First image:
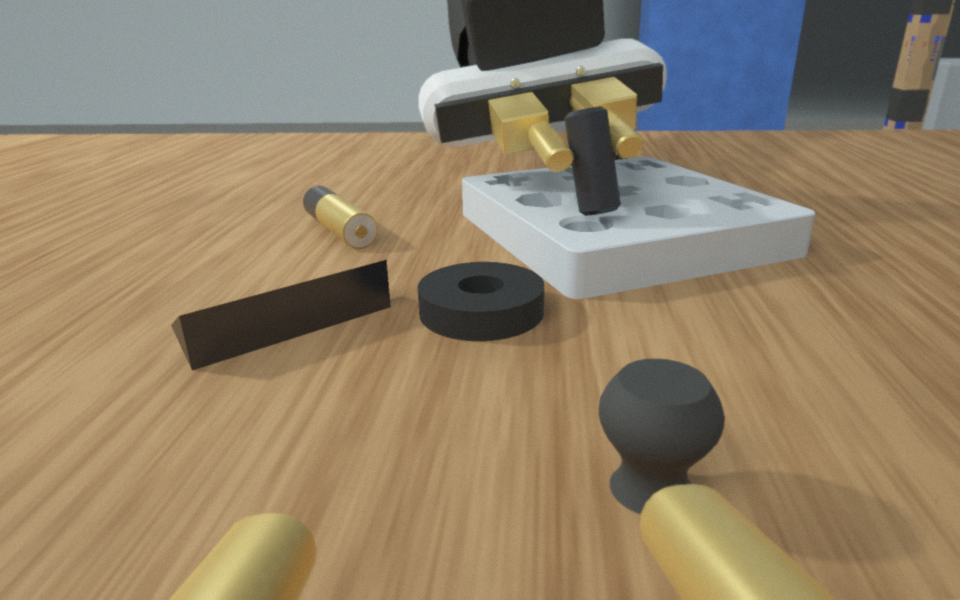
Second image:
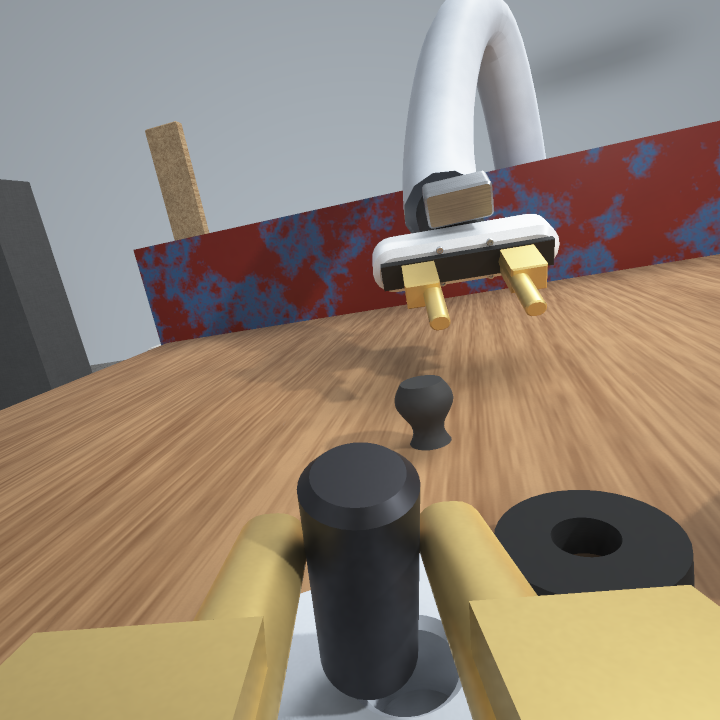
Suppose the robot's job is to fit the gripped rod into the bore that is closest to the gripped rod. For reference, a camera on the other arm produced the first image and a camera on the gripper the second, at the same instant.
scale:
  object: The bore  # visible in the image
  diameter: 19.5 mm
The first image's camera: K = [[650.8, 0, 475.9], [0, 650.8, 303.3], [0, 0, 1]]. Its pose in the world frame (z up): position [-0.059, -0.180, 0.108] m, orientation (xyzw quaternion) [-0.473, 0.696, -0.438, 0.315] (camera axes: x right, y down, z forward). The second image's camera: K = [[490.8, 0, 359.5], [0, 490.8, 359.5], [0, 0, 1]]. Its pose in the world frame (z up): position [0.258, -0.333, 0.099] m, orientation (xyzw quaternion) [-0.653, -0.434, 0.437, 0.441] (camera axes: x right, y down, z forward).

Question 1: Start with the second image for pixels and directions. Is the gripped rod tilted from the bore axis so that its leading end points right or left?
Left
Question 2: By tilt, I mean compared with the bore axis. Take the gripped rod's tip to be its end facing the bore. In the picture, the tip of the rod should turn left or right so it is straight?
right
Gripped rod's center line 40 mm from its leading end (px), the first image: (586, 119)
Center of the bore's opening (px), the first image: (586, 223)
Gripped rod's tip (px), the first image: (600, 212)
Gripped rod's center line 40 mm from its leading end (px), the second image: (359, 492)
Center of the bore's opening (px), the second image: (406, 660)
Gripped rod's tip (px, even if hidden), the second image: (369, 653)
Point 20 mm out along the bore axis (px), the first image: (588, 178)
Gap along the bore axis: 4 mm
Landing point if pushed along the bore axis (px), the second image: (373, 671)
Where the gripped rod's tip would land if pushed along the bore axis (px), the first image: (599, 221)
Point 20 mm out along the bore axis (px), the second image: (388, 571)
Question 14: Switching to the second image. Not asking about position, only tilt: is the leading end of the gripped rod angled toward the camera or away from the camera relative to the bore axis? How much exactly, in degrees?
Away, 15 deg
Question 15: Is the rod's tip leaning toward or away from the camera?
It's leaning away from the camera.
